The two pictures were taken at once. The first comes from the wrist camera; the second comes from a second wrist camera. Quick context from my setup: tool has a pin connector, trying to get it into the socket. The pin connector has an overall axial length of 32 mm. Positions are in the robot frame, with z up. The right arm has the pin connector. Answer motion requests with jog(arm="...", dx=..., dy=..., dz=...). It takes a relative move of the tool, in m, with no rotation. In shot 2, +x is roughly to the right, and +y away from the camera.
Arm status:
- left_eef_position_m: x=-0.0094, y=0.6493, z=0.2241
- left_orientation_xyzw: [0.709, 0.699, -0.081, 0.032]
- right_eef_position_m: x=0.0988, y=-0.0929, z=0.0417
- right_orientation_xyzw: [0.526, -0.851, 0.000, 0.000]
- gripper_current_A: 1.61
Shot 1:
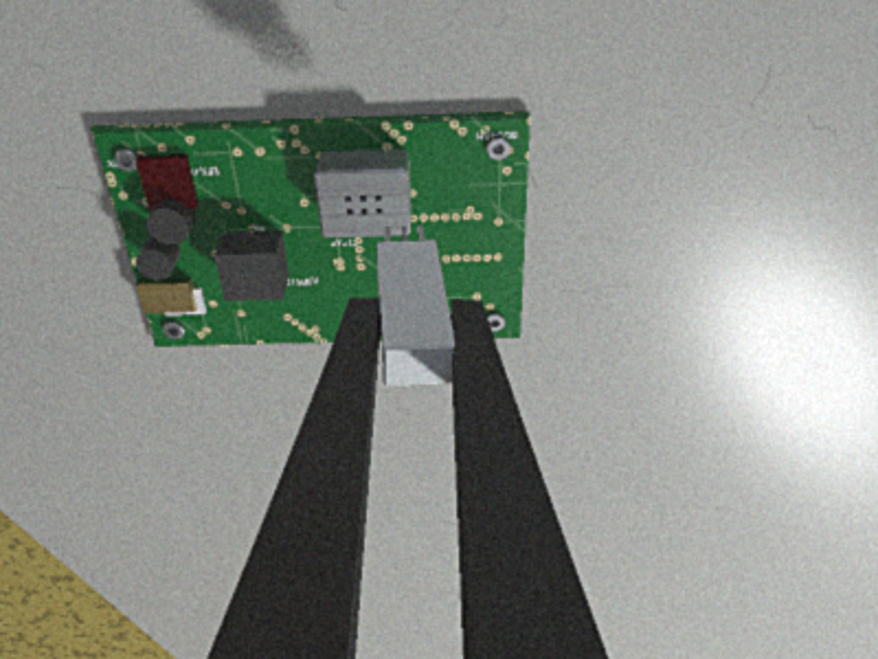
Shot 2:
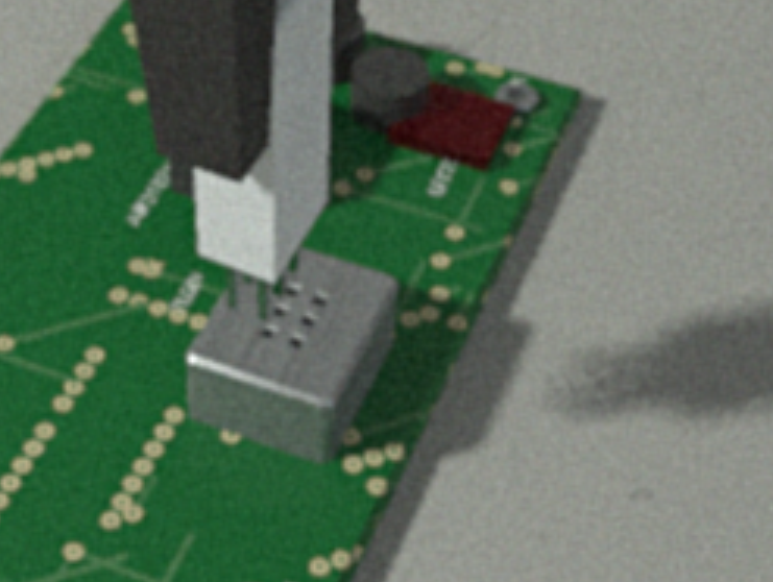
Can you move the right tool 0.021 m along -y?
jog(arm="right", dx=0.0000, dy=-0.0210, dz=0.0000)
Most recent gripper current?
1.61 A
